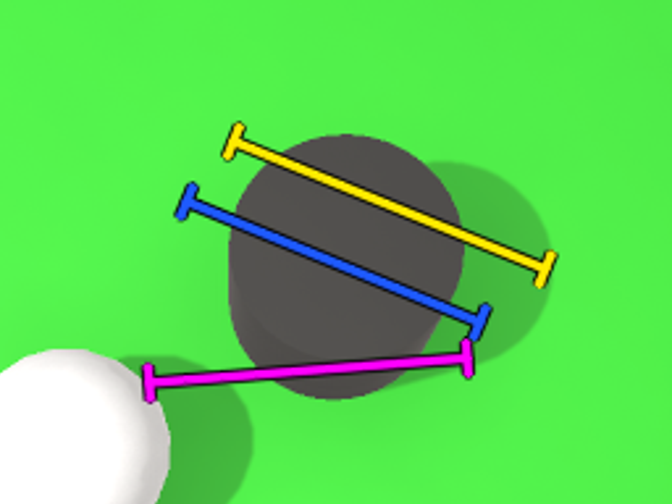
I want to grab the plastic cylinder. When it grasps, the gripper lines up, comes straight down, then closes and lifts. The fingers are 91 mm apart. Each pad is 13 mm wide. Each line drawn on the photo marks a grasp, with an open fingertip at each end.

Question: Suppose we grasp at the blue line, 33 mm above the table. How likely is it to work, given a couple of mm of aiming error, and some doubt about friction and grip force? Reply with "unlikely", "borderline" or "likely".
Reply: likely
